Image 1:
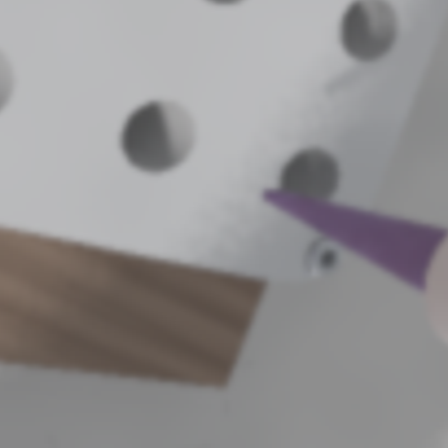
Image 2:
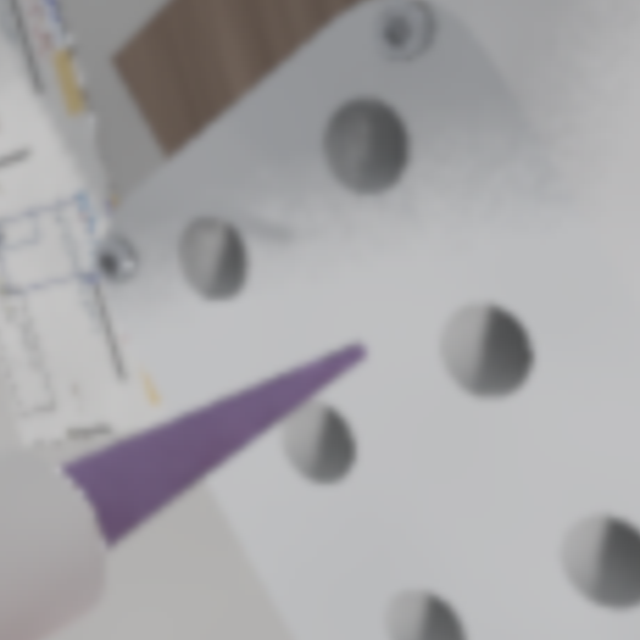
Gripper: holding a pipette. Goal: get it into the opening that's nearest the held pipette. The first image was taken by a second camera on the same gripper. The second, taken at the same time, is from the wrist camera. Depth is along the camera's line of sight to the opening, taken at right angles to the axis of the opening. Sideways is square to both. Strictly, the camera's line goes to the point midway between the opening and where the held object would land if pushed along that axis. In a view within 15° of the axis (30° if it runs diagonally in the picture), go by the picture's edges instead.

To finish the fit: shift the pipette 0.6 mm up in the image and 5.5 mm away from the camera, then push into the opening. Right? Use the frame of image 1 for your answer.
Not yet. That move goes the wrong way. Tilt the pipette's rear end 3° down in the image and 3° away from the camera, pivoting on its tip. Move the pipette 0.6 mm up in the image and 5.5 mm towards the camera. Then guide it straight in.
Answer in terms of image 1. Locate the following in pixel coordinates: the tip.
[268, 194]
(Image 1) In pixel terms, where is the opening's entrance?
[159, 136]
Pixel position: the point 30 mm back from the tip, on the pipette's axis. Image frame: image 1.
[411, 251]
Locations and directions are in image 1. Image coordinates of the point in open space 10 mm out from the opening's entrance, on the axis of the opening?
[201, 157]
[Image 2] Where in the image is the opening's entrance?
[485, 351]
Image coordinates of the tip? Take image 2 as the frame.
[359, 351]
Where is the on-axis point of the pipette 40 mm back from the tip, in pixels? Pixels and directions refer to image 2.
[63, 519]
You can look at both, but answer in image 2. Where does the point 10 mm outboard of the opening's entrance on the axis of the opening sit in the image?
[425, 381]
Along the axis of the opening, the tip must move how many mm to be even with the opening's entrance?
17.9 mm
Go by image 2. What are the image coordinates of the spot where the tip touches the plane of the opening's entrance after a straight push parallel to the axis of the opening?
[469, 299]
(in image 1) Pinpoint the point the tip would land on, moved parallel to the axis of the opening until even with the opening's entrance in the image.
[191, 157]
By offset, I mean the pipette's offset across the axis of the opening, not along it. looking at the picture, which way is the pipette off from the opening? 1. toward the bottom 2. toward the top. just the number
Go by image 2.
2
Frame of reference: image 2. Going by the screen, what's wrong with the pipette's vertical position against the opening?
It's high
